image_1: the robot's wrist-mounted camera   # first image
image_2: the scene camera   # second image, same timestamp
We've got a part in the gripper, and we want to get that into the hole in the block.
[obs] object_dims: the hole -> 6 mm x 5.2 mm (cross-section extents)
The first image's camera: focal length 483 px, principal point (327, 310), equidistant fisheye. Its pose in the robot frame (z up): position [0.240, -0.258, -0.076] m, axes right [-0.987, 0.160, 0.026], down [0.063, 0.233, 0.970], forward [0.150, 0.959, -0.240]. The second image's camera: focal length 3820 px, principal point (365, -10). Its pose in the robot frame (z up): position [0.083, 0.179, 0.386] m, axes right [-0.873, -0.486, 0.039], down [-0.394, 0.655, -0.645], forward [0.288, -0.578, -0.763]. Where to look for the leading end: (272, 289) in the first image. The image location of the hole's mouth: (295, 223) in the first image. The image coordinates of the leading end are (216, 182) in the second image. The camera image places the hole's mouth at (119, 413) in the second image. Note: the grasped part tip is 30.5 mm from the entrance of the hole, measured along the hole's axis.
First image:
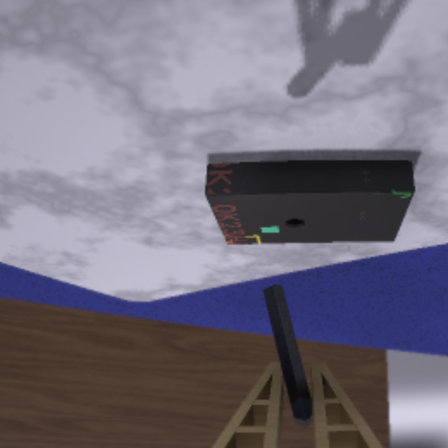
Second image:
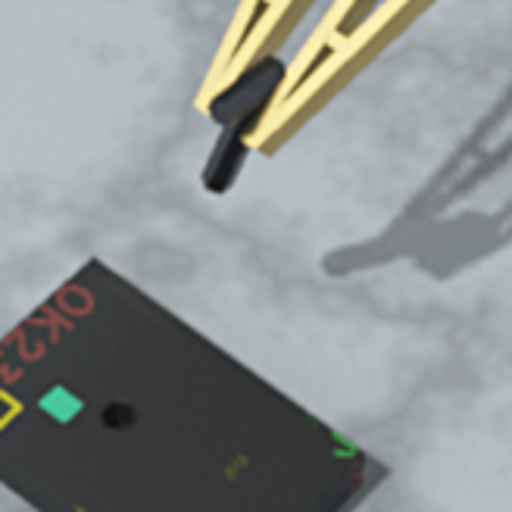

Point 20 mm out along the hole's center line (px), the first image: (295, 282)
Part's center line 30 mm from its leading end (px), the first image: (302, 407)
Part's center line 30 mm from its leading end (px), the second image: (263, 81)
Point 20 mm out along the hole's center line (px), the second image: (118, 343)
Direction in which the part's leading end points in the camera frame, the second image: [-0.28, 0.57, 0.77]
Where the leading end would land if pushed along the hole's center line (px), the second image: (214, 292)
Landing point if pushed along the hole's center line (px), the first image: (274, 179)
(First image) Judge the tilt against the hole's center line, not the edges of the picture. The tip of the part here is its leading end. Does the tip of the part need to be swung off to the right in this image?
Yes.
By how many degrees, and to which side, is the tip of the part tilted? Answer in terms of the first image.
13° to the left
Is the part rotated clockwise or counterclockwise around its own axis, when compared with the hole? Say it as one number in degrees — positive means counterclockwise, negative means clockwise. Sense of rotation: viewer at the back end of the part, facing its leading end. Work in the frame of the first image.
-1
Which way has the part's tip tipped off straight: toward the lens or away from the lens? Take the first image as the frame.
Away from the lens, by 7°.
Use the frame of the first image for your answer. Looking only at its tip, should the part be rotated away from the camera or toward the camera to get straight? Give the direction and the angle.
Toward the camera, 7°
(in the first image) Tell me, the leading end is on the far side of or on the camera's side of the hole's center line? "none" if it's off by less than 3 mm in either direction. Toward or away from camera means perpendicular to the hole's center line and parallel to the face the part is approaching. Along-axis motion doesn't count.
Camera's side
